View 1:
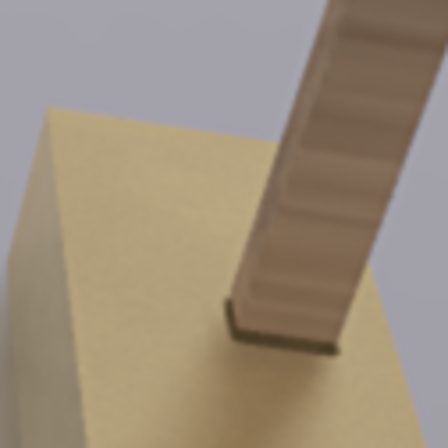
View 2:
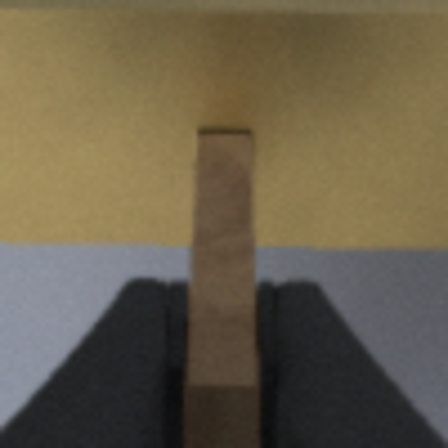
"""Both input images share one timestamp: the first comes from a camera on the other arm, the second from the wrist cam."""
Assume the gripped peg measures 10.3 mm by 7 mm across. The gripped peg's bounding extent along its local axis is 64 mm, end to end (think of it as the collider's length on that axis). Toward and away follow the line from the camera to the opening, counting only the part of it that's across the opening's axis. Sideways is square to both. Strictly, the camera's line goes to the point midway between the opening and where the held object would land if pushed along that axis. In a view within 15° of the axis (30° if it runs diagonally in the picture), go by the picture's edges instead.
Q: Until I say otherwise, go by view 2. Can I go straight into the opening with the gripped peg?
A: Yes. It's lined up and straight, so push it straight in.
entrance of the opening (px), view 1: [280, 326]
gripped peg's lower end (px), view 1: [283, 315]
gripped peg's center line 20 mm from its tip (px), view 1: [343, 148]
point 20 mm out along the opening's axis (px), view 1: [339, 160]
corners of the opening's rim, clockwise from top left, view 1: [224, 297], [326, 313], [338, 355], [233, 340]
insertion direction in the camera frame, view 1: [-0.14, 0.80, 0.58]
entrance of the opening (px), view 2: [223, 166]
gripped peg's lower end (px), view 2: [223, 170]
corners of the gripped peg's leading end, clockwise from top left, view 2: [197, 133], [250, 134], [249, 205], [197, 205]
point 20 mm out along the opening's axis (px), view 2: [222, 228]
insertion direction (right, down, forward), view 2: [0.01, -0.35, 0.94]
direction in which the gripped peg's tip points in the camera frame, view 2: [0.00, -0.35, 0.94]
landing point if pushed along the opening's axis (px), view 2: [223, 166]
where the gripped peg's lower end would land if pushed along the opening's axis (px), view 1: [280, 325]
